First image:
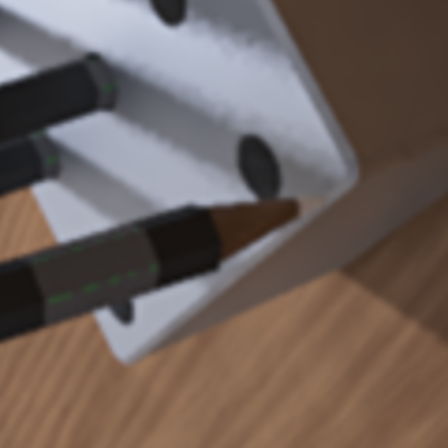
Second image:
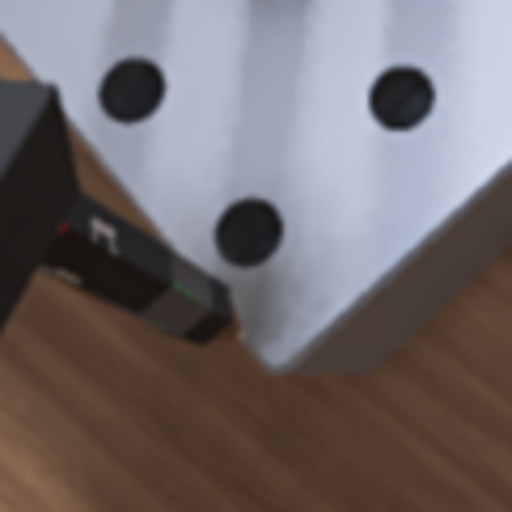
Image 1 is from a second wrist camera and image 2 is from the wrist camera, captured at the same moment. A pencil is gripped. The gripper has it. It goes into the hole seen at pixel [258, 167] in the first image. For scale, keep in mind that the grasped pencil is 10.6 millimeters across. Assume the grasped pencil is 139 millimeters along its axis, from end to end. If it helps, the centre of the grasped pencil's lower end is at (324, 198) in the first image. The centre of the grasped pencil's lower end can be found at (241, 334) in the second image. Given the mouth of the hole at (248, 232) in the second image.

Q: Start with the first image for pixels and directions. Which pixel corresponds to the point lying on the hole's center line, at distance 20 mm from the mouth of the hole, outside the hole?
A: (153, 208)
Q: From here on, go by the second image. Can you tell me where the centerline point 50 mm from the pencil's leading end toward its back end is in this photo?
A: (128, 270)
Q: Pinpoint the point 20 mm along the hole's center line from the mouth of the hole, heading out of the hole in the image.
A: (208, 221)
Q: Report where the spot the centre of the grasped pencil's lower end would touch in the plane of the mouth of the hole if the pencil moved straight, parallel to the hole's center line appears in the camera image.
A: (241, 334)
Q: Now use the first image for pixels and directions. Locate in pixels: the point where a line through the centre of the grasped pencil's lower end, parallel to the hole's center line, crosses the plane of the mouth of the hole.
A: (325, 198)
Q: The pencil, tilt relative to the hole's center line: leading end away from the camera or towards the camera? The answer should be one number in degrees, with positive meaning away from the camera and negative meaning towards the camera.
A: -6.9
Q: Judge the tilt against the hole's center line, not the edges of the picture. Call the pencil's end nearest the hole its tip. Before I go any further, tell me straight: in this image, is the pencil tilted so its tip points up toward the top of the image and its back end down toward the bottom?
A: No
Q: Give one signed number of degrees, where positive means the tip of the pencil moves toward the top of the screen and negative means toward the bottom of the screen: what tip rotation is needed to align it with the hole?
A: 4.1
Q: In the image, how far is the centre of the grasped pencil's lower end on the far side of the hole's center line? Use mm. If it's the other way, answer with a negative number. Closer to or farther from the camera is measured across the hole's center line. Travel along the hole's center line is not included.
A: -13.8
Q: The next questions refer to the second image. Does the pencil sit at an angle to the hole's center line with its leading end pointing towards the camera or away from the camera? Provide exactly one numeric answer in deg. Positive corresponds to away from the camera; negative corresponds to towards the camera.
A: -1.5
